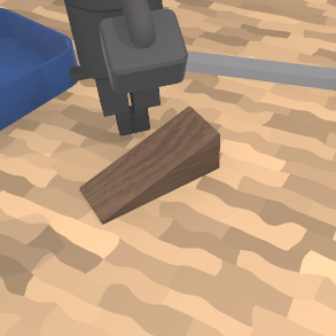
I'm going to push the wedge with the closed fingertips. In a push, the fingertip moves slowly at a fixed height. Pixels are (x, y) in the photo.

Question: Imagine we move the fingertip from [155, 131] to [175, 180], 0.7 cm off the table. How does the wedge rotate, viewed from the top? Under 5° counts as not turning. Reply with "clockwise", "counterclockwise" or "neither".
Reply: clockwise
